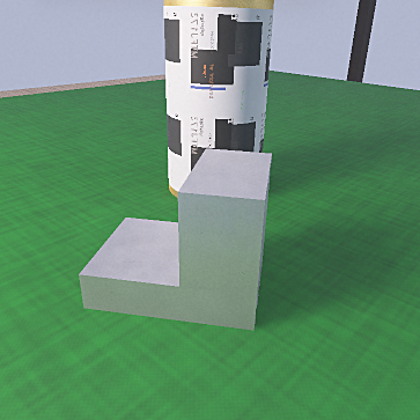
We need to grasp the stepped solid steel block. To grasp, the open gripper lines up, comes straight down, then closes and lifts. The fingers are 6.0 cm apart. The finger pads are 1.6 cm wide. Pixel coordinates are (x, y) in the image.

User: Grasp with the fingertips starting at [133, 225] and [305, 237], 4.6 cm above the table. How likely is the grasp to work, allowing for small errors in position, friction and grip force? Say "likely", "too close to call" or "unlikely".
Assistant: too close to call
